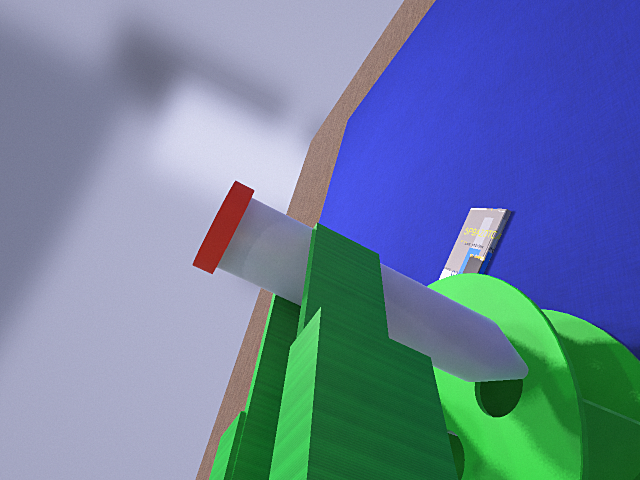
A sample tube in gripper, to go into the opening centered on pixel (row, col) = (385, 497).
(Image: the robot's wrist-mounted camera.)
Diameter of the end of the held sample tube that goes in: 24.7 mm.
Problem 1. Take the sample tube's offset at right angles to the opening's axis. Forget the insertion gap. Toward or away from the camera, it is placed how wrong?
Too much toward the camera

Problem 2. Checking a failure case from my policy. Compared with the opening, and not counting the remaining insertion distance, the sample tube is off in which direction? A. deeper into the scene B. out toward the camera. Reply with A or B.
B

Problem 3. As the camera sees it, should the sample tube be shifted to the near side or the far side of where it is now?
the far side

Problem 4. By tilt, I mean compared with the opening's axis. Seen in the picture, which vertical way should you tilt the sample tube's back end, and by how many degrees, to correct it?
Down, 3°

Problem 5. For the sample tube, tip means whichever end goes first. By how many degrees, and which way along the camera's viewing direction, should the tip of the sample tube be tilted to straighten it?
2° away from the camera

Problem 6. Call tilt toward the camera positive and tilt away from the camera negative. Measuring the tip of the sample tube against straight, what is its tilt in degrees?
+2°

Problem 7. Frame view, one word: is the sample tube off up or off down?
up

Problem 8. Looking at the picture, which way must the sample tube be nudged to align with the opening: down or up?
Down
